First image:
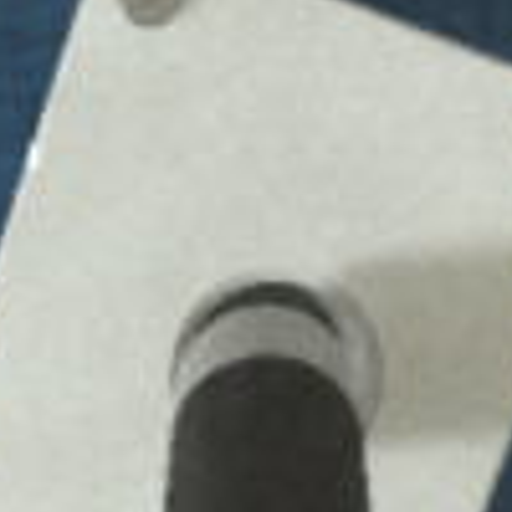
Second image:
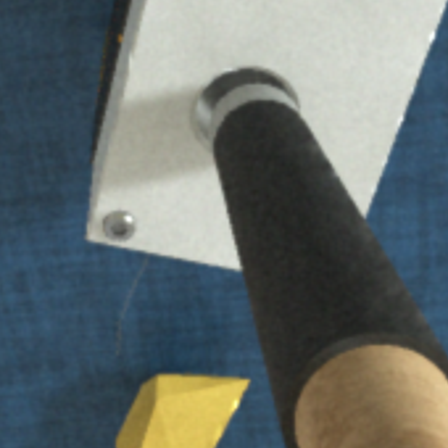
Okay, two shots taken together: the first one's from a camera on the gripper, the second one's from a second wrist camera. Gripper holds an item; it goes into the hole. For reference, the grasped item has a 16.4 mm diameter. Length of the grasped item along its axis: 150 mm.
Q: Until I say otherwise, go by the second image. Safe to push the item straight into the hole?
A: No. Tilt the item's rear end 3.6 deg left and 15.5 deg to the far side, pivoting on its leading end. Move the item 1.5 mm left and 0.9 mm to the far side. Then slide it straight in.
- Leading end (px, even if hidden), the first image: x=266, y=391
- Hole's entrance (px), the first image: x=277, y=377
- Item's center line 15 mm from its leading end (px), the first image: x=266, y=448
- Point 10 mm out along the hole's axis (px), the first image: x=285, y=382
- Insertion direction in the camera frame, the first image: [-0.06, -0.22, 0.97]
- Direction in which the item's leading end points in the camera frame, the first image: [0.00, -0.48, 0.88]
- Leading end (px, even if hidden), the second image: x=254, y=128
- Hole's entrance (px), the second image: x=245, y=115
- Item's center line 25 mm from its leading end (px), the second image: x=269, y=163
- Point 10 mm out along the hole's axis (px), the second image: x=247, y=142
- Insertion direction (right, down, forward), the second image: [0.03, -0.54, 0.84]
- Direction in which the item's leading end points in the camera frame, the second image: [0.00, -0.28, 0.96]
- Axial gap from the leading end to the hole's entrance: 7.0 mm
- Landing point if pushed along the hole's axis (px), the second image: x=252, y=110
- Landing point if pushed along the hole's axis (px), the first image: x=262, y=388
